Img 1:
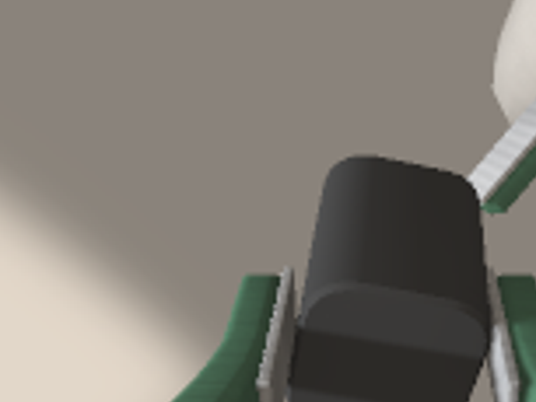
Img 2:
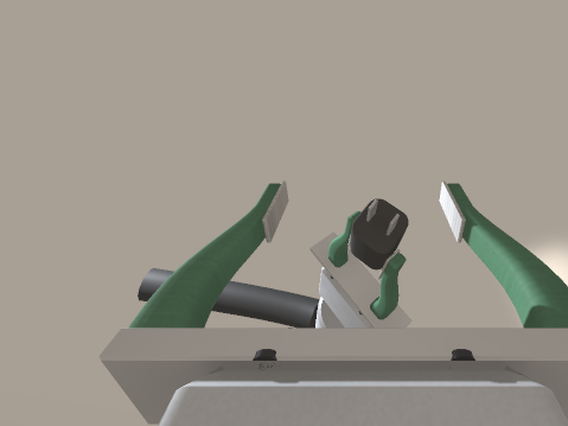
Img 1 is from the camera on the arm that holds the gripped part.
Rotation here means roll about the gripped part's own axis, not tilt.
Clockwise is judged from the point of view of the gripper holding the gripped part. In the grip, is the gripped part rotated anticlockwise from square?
No
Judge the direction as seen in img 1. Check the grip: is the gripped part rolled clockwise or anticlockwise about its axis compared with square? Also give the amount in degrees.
Clockwise, 12 degrees
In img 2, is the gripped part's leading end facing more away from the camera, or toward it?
Toward
